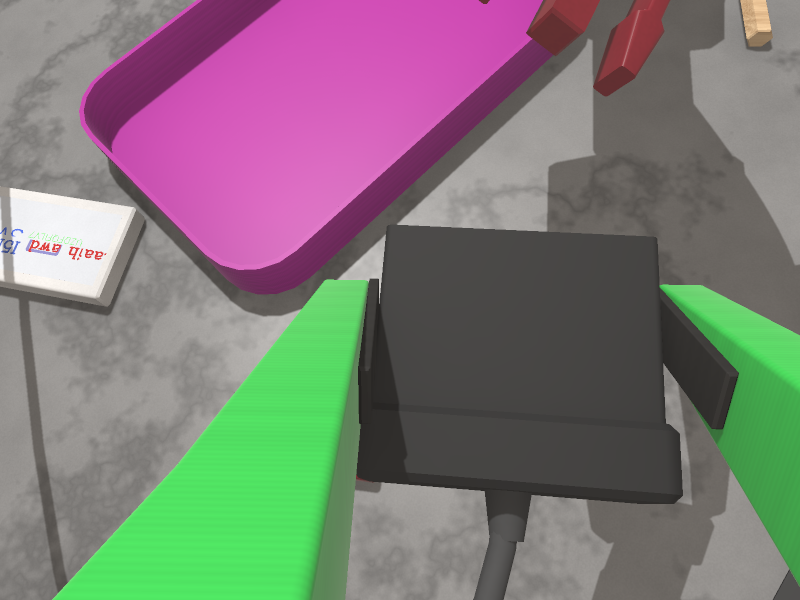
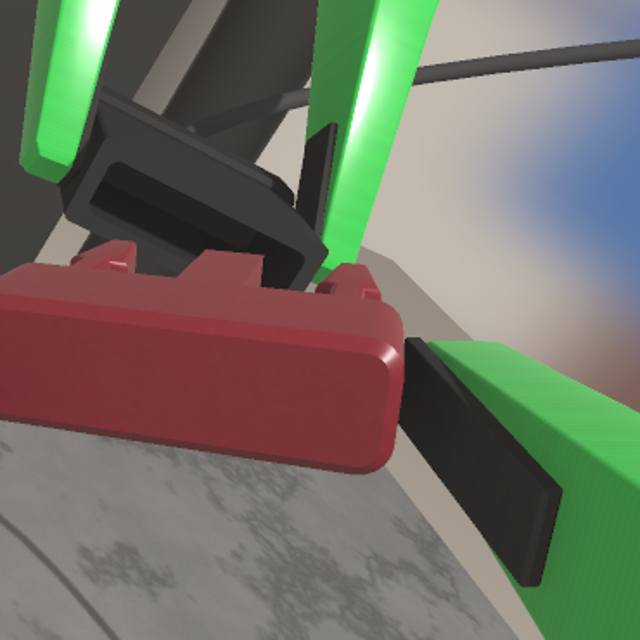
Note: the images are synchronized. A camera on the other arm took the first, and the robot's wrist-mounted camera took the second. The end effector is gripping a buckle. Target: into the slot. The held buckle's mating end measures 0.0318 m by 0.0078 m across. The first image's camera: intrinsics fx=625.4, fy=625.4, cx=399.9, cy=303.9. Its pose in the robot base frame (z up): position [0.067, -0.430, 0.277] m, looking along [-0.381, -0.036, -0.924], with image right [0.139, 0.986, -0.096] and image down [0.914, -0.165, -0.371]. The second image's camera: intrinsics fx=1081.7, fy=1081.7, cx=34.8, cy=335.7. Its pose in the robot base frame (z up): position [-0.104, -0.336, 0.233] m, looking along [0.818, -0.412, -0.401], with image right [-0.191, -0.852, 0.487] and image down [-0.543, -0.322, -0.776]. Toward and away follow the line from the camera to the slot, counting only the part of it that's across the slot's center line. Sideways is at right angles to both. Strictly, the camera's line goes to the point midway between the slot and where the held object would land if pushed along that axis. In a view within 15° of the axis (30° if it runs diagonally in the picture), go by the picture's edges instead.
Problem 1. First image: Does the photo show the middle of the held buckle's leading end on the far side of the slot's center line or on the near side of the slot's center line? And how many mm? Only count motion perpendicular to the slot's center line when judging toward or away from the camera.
Near side, 3 mm
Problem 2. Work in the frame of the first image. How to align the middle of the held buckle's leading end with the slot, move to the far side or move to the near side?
Far side
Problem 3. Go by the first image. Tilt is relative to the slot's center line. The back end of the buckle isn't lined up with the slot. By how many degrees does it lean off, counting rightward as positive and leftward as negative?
+21°
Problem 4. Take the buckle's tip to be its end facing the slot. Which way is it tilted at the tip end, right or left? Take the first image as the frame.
left
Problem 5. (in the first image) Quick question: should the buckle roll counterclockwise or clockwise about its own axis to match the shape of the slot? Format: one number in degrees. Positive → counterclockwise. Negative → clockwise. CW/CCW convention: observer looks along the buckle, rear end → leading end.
-26
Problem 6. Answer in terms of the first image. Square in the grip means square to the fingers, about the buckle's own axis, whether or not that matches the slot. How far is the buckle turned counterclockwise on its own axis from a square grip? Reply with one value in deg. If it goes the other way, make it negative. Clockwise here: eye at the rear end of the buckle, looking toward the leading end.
-2
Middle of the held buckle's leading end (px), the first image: (553, 34)
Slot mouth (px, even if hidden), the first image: (514, 249)
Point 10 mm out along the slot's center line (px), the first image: (516, 188)
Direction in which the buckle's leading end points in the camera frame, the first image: [-0.44, 0.86, -0.26]
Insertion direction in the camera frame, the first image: [-0.08, 0.95, -0.30]
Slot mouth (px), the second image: (198, 234)
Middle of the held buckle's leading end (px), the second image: (231, 286)
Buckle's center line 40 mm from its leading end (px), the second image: (158, 383)
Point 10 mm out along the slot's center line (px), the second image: (210, 257)
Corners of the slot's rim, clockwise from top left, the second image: (113, 158), (308, 256), (277, 305), (84, 210)
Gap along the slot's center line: 35 mm
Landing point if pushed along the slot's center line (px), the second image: (184, 196)
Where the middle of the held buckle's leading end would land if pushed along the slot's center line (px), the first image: (551, 239)
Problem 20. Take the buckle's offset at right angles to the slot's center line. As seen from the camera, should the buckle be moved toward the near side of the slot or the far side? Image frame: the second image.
far
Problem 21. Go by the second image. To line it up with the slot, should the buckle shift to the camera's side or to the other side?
the other side
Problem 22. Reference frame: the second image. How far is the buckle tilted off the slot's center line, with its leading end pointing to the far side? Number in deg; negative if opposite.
18
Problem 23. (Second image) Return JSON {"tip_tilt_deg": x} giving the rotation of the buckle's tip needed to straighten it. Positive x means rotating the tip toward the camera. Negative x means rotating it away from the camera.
{"tip_tilt_deg": 18}
